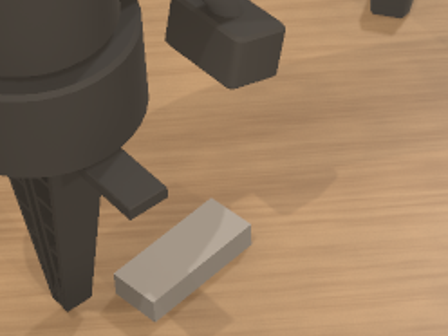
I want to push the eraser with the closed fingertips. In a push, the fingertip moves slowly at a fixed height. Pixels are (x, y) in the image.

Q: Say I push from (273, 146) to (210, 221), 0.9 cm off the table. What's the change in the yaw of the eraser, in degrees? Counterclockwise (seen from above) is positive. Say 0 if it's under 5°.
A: 0
